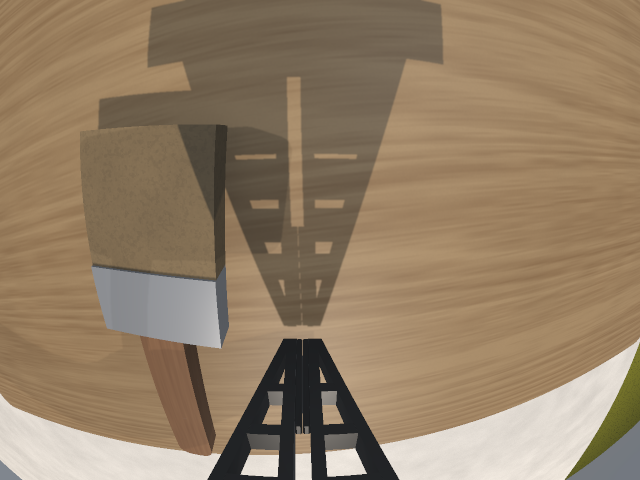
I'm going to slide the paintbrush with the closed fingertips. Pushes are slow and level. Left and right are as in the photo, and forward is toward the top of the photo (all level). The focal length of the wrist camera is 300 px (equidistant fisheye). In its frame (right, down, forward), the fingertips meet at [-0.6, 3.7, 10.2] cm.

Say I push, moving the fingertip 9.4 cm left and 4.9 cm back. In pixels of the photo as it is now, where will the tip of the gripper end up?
[124, 404]

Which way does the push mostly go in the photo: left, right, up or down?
left

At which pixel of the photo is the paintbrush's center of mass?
[162, 312]

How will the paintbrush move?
It slides, and turns clockwise by about 30° (seen from above).
